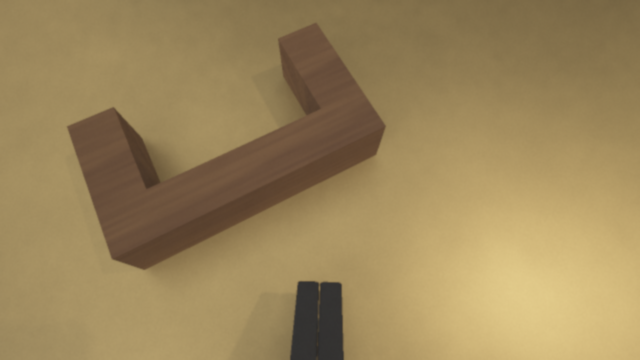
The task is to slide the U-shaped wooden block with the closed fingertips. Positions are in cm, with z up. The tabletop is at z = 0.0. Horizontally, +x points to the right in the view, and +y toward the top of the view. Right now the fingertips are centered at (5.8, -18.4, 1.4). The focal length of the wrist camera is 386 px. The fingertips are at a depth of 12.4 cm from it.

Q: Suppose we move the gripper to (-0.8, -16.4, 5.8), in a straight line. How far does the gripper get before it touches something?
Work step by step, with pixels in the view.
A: Path of the gripper's tip: (318, 305) to (32, 206)
Height above the table: 1.4 cm to 5.8 cm
Nothing is in the way.
Answer: All the way
